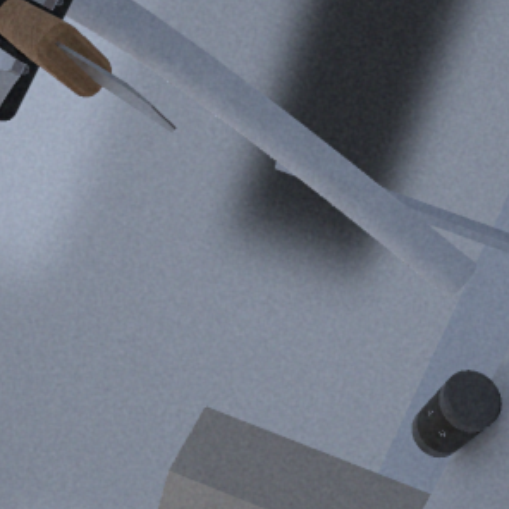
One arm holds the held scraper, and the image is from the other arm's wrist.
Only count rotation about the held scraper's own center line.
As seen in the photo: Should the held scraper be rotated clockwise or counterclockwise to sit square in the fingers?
counterclockwise
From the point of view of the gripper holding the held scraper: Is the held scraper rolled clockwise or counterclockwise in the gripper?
counterclockwise
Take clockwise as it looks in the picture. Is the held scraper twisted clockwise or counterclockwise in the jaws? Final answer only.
clockwise
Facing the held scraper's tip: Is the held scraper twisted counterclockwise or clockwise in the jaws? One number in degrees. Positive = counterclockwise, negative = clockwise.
-15
